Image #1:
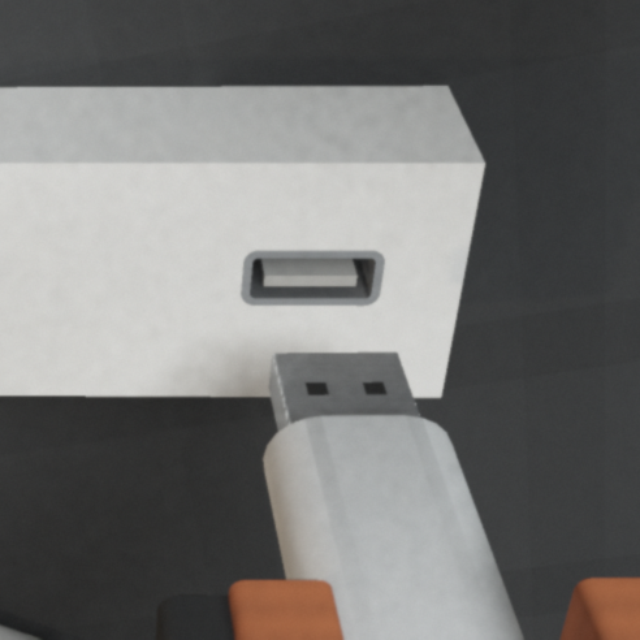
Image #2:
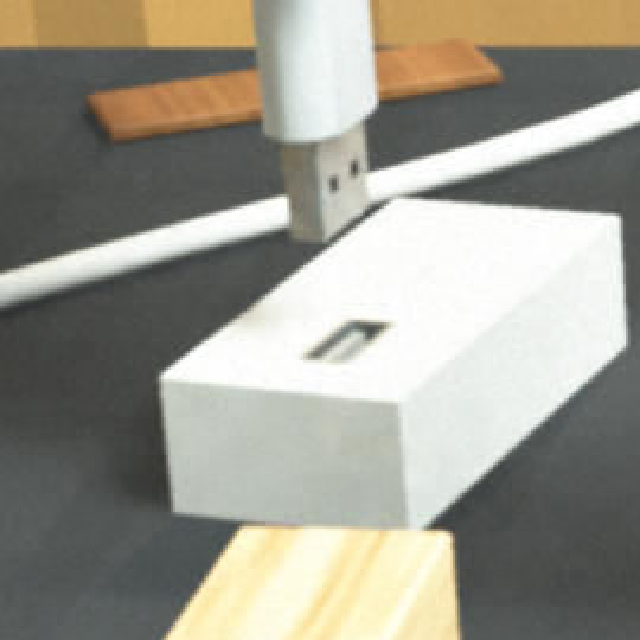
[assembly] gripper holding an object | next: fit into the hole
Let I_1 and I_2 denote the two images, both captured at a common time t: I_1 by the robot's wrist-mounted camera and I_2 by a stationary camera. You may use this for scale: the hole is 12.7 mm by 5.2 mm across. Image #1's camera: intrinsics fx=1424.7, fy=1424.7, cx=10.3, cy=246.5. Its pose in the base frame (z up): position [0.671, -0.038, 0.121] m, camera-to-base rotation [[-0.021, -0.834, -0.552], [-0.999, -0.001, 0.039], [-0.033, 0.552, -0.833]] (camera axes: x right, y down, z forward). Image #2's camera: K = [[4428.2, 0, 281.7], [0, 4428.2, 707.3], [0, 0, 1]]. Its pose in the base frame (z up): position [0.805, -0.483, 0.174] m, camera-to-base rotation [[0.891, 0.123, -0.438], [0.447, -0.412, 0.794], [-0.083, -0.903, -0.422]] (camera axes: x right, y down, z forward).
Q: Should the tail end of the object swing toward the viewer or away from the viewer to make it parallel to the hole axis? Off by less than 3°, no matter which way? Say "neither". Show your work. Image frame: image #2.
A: If it were straight, the object would be seen about 71° from end-on
It's seen about 70° from end-on
Its tail end leans 71 - 70 = 1° toward the viewer, so its tip points away from the viewer
So: neither

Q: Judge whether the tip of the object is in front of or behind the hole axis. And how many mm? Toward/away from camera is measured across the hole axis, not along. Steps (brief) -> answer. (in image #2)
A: Image #2: tip at (330, 223), hole at (347, 341)
Image #1: tip at (332, 369), hole at (312, 278)
Let g be the gap along the axis, d the offset away from image #2's camera, and s the offset to the right in image #2
s ≈ -0.8 mm
In image #2 it looks 13.3 mm out along the axis: 0.94 g + 0.35 d = 13.3
In image #1 it looks -0.2 mm across the axis (right is positive): -0.98 d - 0.19 s = -0.2
Solving: g = 14.0 mm, d = 0.4 mm
So: 0.4 mm behind

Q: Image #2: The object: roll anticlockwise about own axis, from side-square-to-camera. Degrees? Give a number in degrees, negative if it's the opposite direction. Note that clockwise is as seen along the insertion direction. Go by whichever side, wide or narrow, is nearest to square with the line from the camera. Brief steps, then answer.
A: Across its tip, its midline runs from (312, 221) to (348, 224)
Square to the camera, that would run from (310, 224) to (350, 221)
So it's rolled about 28° clockwise
So: -28
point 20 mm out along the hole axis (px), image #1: (343, 401)
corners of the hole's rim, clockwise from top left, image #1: (252, 257), (376, 257), (370, 298), (249, 298)
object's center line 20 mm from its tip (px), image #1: (374, 516)
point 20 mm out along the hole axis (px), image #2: (333, 173)
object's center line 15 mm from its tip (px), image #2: (318, 95)
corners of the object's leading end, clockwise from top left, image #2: (289, 240), (335, 203), (371, 206), (325, 243)
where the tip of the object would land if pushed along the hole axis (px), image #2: (340, 340)
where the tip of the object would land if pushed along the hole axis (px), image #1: (311, 285)

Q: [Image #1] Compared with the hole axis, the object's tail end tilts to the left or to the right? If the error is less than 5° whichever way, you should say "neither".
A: neither

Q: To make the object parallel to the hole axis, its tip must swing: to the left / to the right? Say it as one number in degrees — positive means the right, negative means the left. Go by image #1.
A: 1
